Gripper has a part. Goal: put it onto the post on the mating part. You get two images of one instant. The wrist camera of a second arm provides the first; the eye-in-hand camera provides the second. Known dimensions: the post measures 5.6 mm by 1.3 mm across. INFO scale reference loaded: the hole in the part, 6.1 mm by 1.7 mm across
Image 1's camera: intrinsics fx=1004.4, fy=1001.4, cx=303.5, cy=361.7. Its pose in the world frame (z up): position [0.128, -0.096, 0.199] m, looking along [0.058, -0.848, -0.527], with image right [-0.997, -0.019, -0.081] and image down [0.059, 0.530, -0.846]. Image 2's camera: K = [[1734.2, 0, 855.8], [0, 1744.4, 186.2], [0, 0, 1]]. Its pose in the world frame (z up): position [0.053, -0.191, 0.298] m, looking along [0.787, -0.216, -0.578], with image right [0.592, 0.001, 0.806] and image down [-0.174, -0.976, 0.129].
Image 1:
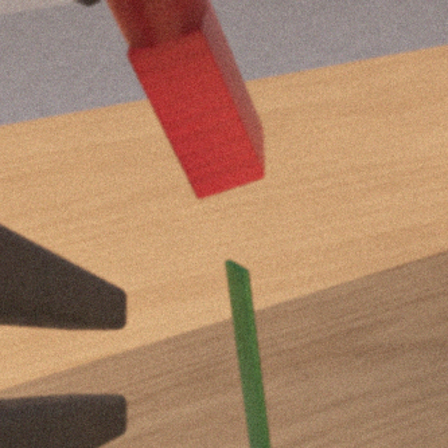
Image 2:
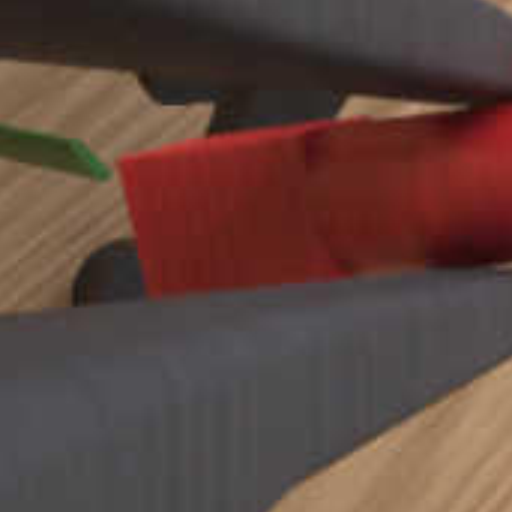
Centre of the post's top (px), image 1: [236, 266]
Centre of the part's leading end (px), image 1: [231, 163]
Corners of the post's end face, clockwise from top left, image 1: [222, 261], [230, 258], [251, 270], [243, 273]
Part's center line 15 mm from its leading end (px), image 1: [189, 69]
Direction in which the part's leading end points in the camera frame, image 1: [0.33, 0.70, 0.64]
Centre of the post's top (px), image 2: [91, 161]
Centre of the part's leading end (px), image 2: [170, 221]
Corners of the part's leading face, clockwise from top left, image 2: [113, 158], [190, 138], [223, 281], [148, 308]
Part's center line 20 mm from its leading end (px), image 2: [336, 203]
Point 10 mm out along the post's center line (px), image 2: [148, 173]
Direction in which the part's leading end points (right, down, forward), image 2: [-0.91, 0.09, 0.39]
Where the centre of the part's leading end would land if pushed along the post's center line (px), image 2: [89, 202]
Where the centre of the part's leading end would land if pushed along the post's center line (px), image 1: [243, 253]

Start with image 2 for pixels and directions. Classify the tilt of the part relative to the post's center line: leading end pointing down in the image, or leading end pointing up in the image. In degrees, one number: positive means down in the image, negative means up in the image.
14.9

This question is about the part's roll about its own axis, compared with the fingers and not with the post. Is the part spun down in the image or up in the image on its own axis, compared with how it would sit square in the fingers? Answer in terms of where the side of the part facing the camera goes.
Down

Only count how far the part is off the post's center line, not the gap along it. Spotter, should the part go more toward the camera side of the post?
Yes

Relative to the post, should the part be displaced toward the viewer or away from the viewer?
Toward the viewer

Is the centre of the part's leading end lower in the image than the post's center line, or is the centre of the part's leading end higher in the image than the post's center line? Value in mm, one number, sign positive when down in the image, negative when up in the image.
4.0

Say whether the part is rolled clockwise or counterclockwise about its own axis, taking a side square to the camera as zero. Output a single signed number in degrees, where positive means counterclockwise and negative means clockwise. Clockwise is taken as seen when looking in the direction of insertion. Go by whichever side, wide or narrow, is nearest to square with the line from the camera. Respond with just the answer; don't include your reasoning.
8.2

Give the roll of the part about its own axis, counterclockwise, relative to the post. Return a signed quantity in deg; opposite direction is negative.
-35.6

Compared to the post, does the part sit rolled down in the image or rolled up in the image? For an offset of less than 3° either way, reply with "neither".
Up

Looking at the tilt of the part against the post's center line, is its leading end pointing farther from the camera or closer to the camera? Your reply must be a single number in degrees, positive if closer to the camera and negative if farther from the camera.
9.7

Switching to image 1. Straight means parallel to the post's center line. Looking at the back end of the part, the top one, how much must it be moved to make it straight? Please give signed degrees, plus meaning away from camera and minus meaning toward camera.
+8.6°

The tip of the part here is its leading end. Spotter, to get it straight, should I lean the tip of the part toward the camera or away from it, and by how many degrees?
Toward the camera, 8.6°
